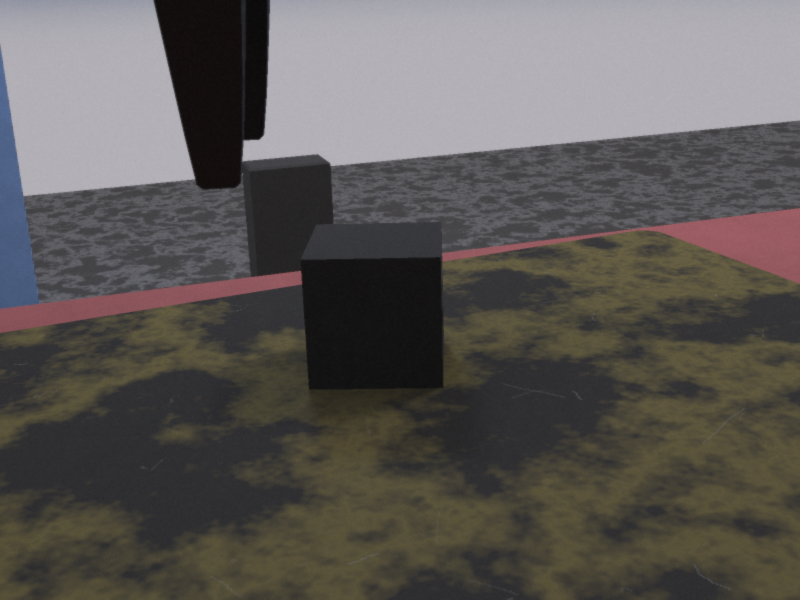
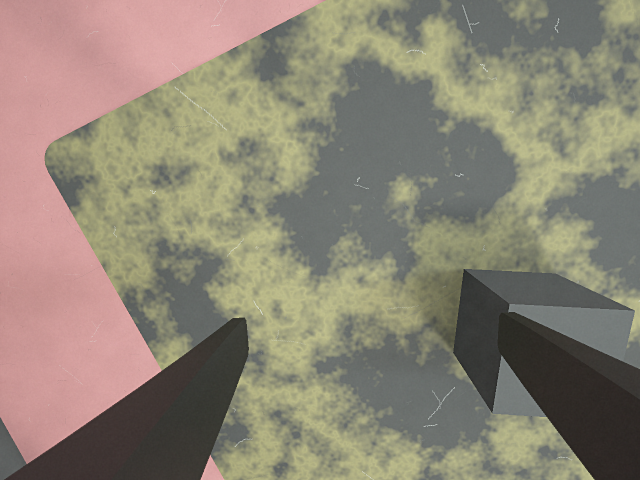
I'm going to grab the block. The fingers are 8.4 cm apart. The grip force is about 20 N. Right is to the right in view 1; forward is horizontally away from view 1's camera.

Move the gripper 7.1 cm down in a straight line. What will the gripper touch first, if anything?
Nothing
